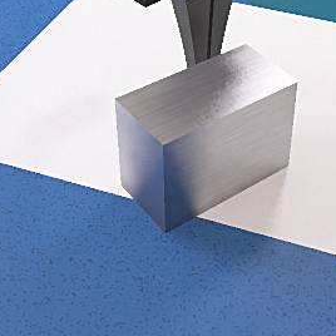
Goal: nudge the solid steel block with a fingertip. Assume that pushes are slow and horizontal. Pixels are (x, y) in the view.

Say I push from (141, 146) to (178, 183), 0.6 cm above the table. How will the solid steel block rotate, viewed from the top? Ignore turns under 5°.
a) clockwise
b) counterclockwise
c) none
b
